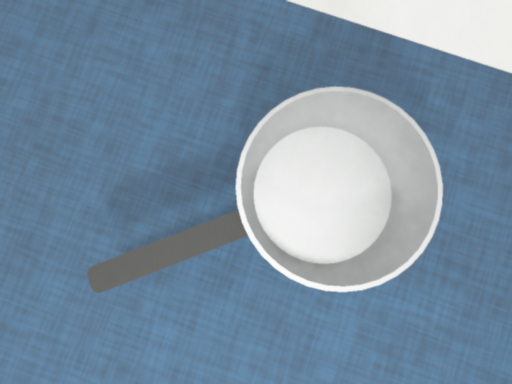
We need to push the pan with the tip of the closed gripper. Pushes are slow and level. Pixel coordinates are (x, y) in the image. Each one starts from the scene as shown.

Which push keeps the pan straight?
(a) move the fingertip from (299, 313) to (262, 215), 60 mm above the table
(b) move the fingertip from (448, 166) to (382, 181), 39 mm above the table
(b)

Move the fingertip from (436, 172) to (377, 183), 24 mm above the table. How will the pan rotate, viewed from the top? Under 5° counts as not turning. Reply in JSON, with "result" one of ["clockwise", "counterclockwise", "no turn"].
{"result": "no turn"}

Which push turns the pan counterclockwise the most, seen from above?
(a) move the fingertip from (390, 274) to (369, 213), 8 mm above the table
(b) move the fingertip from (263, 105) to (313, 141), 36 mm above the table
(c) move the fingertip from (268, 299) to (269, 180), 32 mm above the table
(a)
